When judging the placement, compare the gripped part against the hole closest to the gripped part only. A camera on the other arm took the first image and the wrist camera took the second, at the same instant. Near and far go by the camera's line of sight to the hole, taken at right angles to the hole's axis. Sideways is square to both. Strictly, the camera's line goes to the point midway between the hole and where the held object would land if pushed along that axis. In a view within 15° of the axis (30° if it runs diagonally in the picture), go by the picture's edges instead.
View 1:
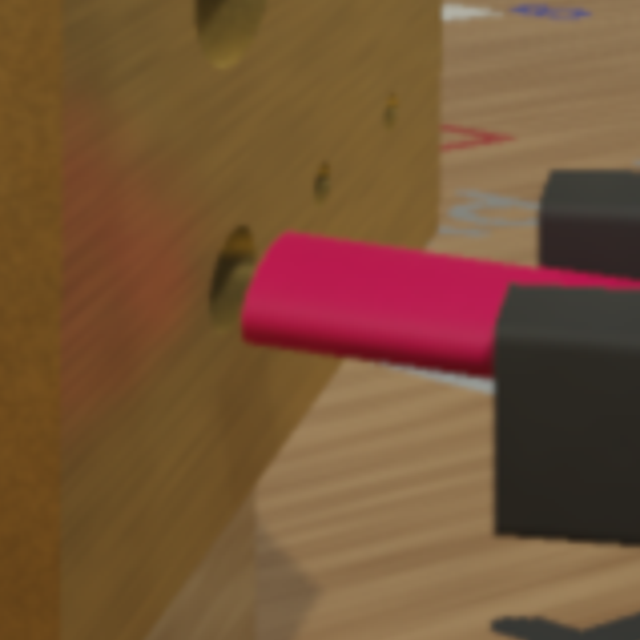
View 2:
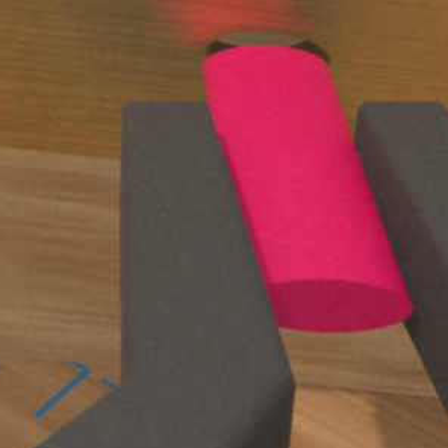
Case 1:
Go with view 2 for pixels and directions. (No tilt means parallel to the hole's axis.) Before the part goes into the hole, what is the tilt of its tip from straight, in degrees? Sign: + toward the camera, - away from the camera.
+3°
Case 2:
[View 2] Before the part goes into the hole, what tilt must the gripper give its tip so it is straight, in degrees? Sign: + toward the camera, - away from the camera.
-3°
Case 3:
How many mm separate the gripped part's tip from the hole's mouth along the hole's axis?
1.8 mm
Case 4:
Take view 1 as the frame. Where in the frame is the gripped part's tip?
[269, 287]
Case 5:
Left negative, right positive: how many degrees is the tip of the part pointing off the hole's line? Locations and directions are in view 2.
5°
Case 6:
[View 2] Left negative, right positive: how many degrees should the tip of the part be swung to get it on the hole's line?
-5°
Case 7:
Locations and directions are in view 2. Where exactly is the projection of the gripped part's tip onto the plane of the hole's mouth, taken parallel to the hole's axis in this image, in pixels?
[260, 58]
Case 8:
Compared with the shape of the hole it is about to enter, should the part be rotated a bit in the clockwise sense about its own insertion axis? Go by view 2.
Yes
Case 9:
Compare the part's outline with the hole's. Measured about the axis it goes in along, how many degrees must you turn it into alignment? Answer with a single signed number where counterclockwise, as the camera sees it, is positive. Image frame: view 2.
-7 degrees
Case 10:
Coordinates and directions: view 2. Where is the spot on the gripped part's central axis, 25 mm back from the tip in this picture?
[318, 276]
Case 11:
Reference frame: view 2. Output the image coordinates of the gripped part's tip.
[265, 67]
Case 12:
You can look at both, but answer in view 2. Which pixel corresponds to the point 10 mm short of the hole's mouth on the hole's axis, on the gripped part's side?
[295, 114]
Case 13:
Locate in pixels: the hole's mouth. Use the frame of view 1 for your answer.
[233, 278]
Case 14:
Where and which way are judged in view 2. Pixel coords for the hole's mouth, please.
[268, 57]
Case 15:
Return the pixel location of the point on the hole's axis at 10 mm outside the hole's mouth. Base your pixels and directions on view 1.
[450, 287]
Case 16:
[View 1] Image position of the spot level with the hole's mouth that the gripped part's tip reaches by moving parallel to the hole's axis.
[230, 285]
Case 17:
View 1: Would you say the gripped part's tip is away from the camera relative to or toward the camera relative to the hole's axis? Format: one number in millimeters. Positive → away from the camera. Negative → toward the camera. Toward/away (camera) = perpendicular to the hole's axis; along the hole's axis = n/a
-0.6
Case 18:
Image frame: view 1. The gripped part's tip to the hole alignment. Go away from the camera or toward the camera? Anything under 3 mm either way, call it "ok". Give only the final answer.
ok
